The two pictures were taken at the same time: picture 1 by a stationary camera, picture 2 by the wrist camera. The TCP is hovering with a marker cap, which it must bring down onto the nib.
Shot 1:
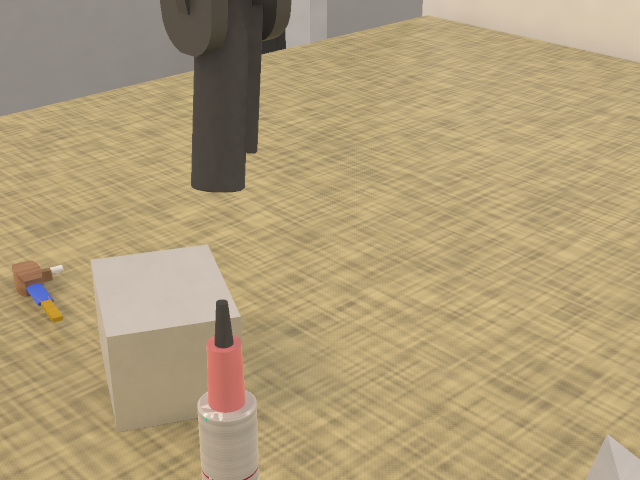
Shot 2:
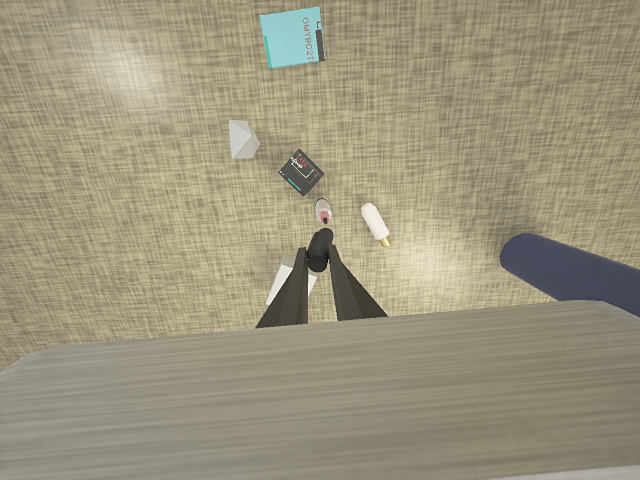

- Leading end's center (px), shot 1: [217, 187]
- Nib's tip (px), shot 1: [221, 302]
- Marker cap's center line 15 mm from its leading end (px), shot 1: [220, 114]
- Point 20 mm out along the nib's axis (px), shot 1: [217, 218]
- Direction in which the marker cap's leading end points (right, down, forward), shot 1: [-0.06, 0.97, 0.24]
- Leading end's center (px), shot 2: [325, 234]
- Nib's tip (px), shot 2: [325, 222]
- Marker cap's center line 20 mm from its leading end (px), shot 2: [321, 248]
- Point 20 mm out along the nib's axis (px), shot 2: [327, 230]
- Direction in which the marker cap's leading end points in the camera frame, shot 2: [0.15, -0.44, 0.89]
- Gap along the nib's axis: 25.9 mm
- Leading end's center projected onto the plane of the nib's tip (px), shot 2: [323, 224]
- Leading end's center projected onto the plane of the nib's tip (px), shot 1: [223, 297]

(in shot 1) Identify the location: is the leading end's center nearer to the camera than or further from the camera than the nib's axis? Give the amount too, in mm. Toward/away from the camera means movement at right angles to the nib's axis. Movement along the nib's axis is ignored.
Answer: Further, 2.1 mm

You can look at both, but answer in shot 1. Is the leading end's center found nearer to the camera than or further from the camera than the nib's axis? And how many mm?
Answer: Further, 2.1 mm

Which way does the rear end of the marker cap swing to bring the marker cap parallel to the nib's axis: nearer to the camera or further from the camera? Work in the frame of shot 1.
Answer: Nearer

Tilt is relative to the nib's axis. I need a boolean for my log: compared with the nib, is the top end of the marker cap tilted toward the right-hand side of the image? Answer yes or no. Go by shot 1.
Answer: yes

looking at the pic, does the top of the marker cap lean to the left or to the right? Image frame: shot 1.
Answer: right
